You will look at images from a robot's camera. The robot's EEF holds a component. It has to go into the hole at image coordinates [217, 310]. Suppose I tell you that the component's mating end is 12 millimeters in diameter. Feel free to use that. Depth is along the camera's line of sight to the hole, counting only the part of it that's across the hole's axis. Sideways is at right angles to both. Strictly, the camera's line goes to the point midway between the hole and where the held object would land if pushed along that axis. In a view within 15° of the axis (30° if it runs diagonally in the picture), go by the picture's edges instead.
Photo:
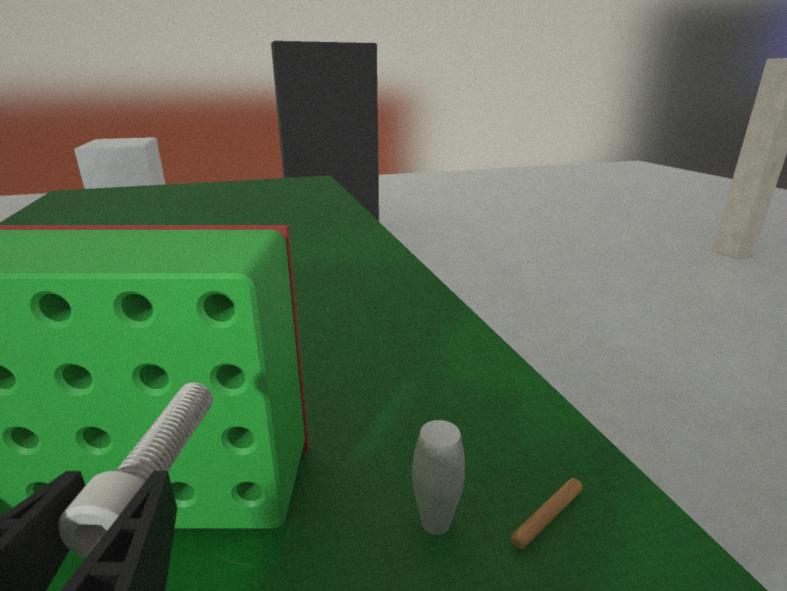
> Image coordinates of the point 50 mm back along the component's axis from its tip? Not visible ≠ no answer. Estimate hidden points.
(112, 514)
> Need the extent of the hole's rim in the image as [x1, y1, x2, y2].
[201, 295, 233, 323]
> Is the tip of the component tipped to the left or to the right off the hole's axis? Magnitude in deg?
Right, 3 degrees
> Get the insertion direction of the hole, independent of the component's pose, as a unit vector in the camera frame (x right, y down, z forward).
[0.00, -0.41, 0.91]
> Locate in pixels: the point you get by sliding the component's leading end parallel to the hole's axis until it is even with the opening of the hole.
(226, 349)
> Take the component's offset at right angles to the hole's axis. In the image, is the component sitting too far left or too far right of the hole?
Right
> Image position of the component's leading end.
(196, 396)
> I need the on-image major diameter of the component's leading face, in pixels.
34 px
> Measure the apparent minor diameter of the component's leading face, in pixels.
26 px
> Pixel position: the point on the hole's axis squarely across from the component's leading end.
(185, 351)
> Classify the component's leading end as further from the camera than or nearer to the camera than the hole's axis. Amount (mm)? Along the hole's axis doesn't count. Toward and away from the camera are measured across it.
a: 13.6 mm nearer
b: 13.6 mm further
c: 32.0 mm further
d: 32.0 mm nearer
b
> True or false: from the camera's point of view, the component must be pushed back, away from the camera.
False
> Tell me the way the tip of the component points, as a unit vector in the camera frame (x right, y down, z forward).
[0.05, -0.39, 0.92]
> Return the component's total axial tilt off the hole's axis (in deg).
3 degrees
